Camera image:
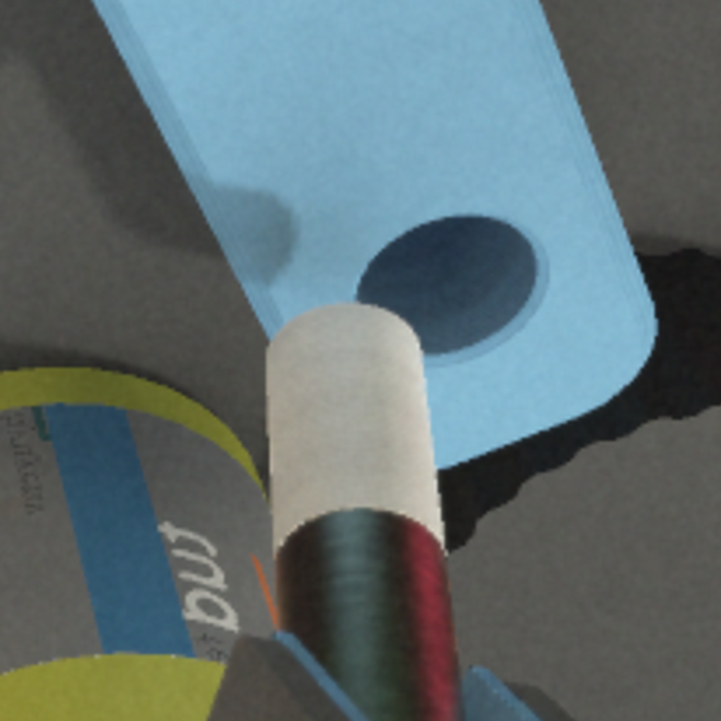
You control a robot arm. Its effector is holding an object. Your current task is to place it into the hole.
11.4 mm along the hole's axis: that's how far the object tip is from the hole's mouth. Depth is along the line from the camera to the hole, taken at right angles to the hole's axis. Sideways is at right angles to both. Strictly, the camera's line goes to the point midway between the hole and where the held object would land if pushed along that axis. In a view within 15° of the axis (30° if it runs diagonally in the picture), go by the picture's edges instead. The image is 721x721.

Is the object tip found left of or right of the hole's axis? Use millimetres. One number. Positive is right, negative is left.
-8.5
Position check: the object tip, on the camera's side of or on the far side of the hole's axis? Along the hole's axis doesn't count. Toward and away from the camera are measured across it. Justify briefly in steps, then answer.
Tip at (342, 356), hole at (448, 292)
Gap along the axis ≈ 11.4 mm
Pushed straight in, it lands at (303, 262)
Its miss has a component of 83.5 px towards the camera
Scale that way ≈ 10.02 px/mm
Offset = 83.5 / 10.02 = 8.3 mm
So: camera's side
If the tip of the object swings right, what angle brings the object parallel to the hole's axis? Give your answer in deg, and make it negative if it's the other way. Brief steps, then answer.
Tip at (342, 356)
30 mm back along its center line: (367, 666)
If it were straight, that would be at (467, 659)
The difference has a component of 93.2 px left
At about 17.03 px/mm, that's 93.2 / 17.03 = 5.5 mm
Its rear end leans asin(5.5 / 30) = 11° that way, so its tip points right
So: -11
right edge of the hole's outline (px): (536, 256)
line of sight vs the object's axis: 40°
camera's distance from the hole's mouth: 18.4 cm
